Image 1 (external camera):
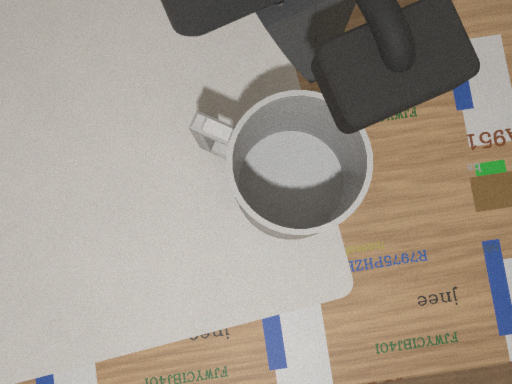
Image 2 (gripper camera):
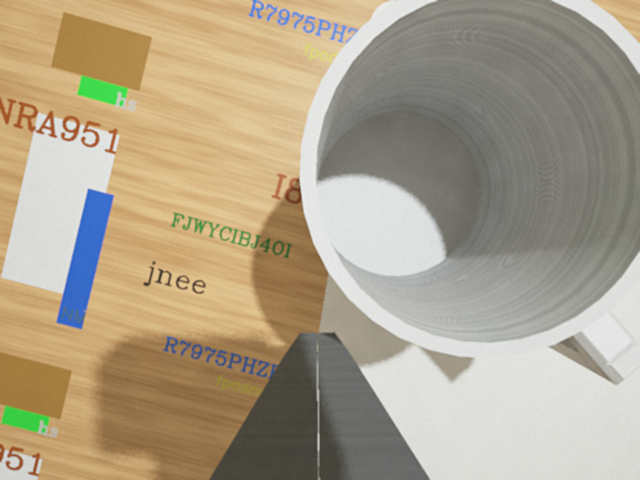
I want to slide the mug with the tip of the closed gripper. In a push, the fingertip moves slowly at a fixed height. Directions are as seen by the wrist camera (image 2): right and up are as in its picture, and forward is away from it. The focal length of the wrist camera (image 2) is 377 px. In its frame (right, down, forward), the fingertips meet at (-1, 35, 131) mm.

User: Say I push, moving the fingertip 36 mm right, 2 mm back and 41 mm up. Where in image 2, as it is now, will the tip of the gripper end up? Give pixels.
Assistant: (421, 224)

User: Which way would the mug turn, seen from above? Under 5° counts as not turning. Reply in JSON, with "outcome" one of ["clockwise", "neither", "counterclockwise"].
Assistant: {"outcome": "neither"}
